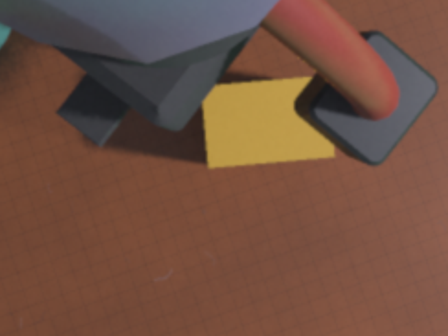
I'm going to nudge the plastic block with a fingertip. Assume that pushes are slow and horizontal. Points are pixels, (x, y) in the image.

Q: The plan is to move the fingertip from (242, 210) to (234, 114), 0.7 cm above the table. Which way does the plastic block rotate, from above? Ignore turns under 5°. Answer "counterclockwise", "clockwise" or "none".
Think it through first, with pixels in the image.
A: In the image, it goes mostly up.
The center of mass is at (264, 123).
The push's line passes left of the center of mass.
Pushing up, left of the center of mass, turns it clockwise.
Answer: clockwise
